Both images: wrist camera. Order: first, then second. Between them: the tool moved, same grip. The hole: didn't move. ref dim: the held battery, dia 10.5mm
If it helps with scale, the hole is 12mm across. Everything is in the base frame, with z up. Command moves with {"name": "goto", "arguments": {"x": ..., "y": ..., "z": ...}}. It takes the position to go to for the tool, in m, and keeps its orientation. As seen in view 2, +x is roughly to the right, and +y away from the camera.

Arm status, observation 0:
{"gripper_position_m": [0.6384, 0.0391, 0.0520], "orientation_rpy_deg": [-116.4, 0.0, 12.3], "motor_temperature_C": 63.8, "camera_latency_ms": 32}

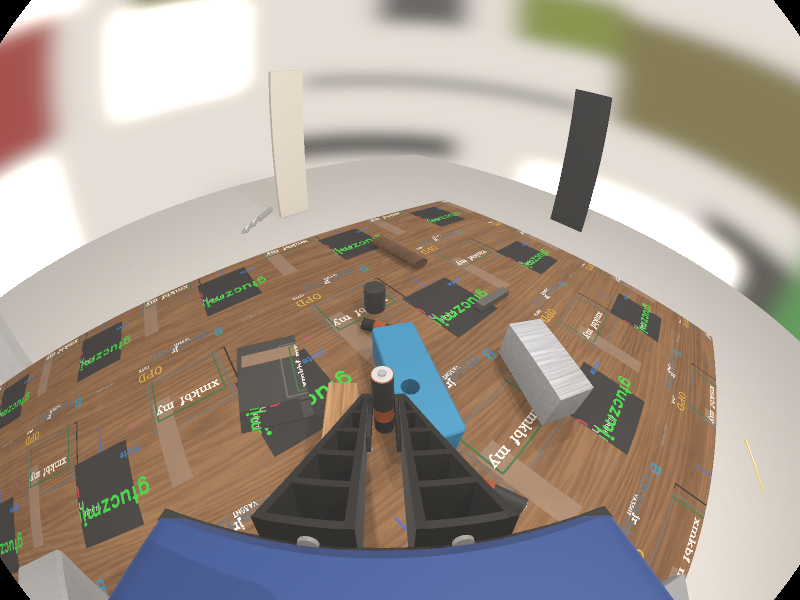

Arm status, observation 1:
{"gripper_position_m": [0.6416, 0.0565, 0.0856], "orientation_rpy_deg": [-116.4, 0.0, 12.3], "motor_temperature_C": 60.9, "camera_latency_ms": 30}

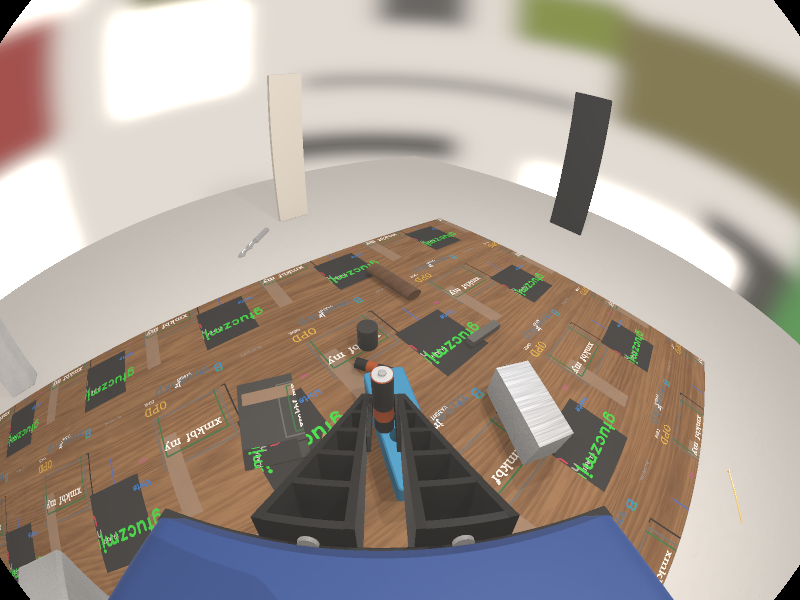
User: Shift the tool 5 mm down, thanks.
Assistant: {"name": "goto", "arguments": {"x": 0.6416, "y": 0.0565, "z": 0.0806}}

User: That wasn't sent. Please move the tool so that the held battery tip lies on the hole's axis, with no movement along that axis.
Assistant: {"name": "goto", "arguments": {"x": 0.6476, "y": 0.0717, "z": 0.0856}}

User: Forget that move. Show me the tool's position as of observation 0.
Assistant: [0.6384, 0.0391, 0.0520]

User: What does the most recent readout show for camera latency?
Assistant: 30 ms
